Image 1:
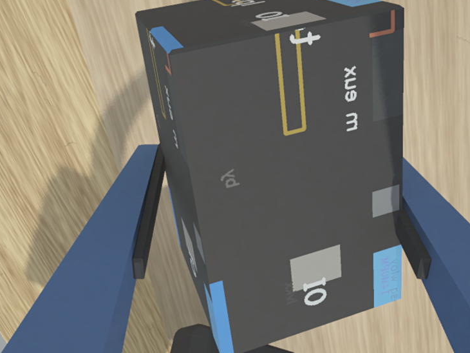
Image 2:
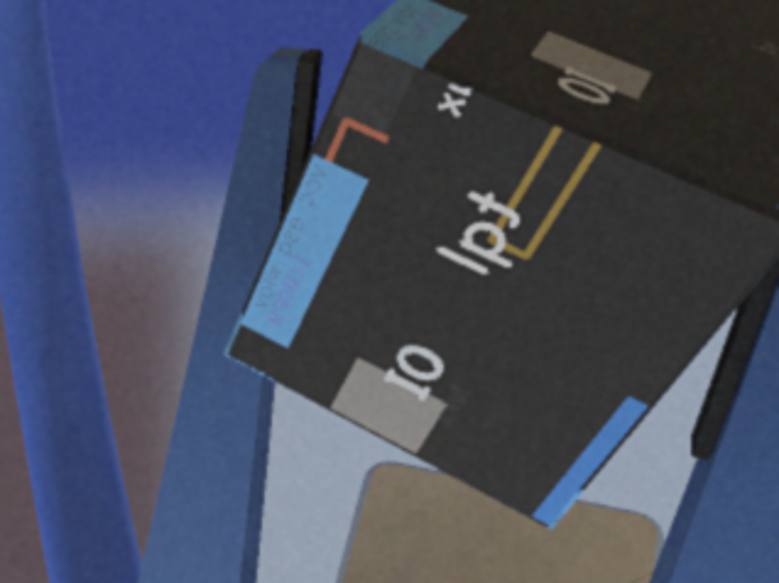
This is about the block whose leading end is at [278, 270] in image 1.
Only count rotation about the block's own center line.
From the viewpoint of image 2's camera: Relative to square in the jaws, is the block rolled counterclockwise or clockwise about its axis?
Clockwise
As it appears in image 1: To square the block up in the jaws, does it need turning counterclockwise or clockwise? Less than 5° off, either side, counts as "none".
Clockwise
